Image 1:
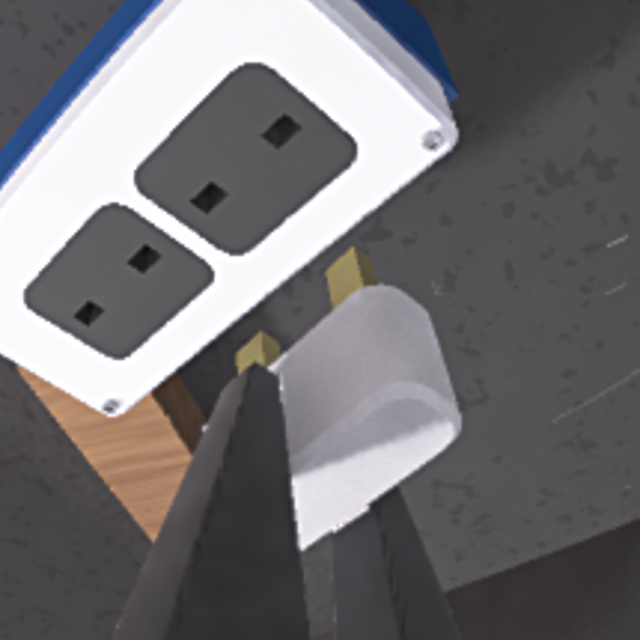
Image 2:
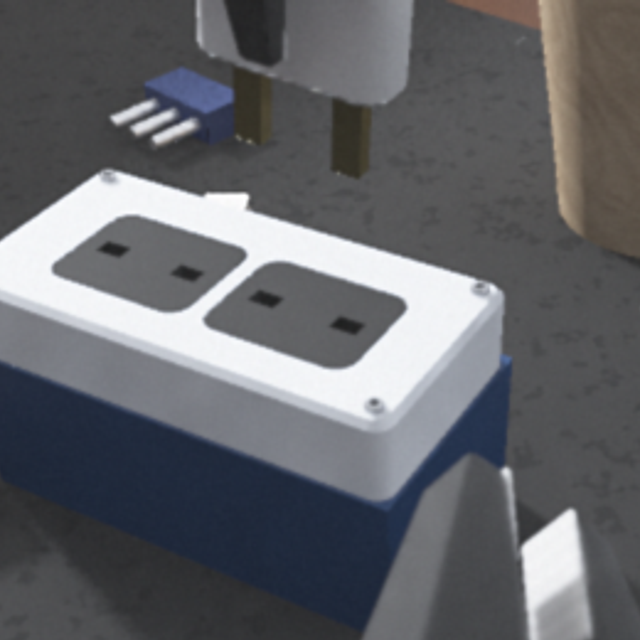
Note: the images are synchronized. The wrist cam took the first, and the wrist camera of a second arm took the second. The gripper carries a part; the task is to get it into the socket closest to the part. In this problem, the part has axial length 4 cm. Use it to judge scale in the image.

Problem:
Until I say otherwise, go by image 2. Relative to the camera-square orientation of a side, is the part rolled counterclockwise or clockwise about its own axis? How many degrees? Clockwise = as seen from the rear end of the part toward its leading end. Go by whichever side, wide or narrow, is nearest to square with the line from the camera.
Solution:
Clockwise, 30°
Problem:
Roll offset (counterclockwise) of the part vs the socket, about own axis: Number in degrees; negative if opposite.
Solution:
2
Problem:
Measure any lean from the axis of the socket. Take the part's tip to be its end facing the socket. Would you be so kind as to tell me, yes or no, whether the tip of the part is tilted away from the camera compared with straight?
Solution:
Yes
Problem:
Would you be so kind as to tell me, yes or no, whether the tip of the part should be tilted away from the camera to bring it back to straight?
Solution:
No
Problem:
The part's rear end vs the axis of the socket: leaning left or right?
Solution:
Right
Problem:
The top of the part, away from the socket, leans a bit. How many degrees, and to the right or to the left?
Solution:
4° to the right
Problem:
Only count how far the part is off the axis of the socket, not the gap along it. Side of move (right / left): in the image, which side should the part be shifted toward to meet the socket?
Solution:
Left
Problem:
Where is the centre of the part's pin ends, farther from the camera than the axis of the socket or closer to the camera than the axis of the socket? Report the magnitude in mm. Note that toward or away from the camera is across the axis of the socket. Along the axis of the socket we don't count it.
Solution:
Closer, 10.7 mm
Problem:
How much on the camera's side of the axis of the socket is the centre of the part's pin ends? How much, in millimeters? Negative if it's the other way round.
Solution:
10.7
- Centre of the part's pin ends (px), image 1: [301, 306]
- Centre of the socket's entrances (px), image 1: [244, 165]
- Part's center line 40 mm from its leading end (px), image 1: [326, 490]
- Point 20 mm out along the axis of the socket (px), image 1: [241, 220]
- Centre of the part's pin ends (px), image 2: [300, 155]
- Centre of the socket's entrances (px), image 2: [306, 312]
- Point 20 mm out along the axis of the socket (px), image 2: [300, 235]
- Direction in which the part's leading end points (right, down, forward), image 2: [-0.07, 0.67, 0.74]
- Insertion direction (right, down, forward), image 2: [0.00, 0.71, 0.71]
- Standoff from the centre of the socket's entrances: 44.2 mm
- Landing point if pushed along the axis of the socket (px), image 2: [313, 339]
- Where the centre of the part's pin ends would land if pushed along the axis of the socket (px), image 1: [296, 168]
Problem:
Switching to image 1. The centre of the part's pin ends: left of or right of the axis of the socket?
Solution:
Right
